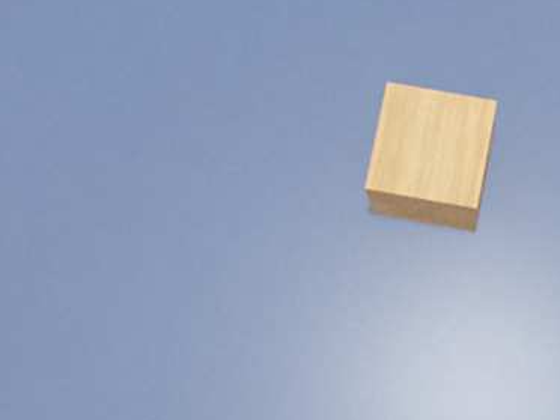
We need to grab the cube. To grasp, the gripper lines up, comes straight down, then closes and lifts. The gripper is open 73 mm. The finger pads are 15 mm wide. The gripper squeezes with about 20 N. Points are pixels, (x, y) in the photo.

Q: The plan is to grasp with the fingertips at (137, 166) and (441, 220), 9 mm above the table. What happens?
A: A finger hits the cube on the way in.
